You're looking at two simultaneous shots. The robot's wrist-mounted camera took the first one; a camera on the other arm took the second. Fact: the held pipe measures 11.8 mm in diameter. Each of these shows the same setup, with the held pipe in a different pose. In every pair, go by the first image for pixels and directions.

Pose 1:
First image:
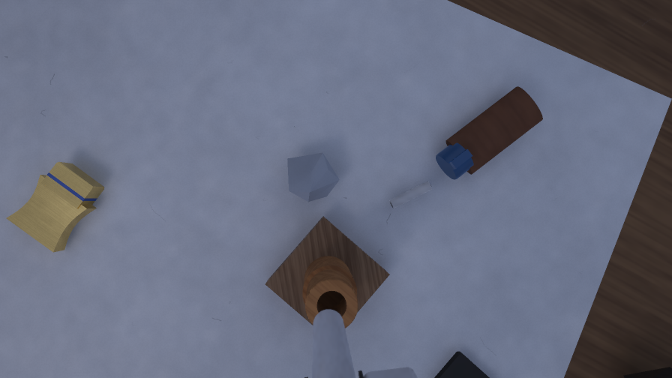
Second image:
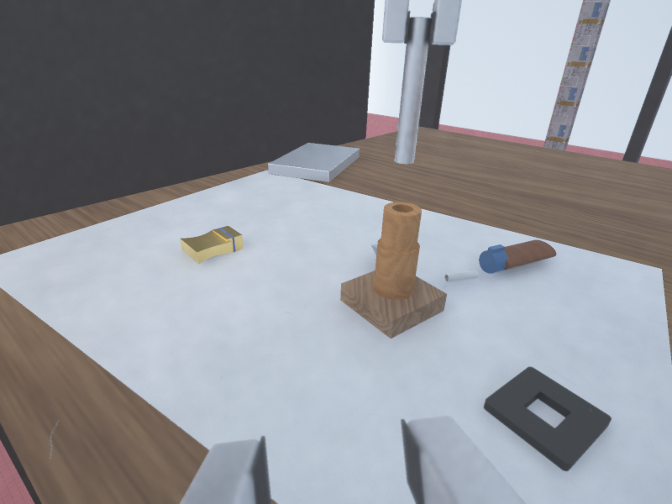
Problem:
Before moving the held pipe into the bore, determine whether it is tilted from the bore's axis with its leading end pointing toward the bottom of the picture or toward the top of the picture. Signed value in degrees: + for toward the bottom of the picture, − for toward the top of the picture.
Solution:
0
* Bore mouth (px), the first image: (331, 305)
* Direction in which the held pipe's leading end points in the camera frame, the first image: [-0.05, 0.02, 1.00]

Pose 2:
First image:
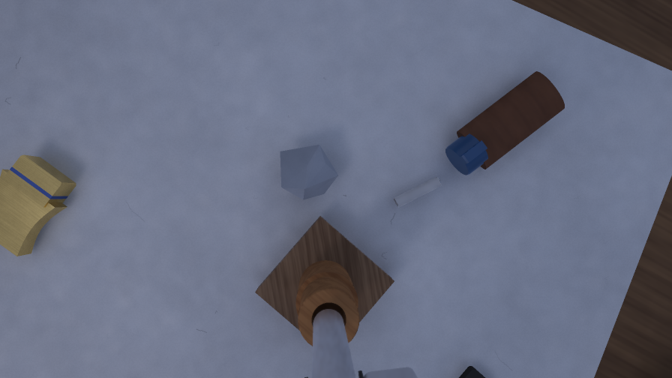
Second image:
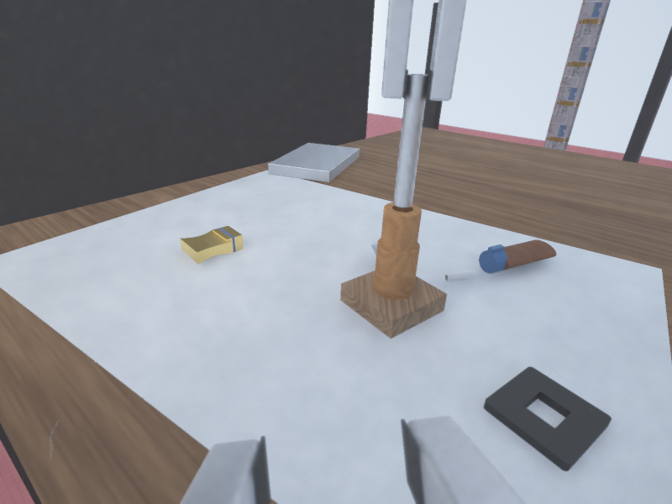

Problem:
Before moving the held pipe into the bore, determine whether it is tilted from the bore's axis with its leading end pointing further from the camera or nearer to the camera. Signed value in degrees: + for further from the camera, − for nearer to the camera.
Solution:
0
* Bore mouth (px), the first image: (328, 319)
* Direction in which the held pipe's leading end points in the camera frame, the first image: [-0.05, 0.02, 1.00]
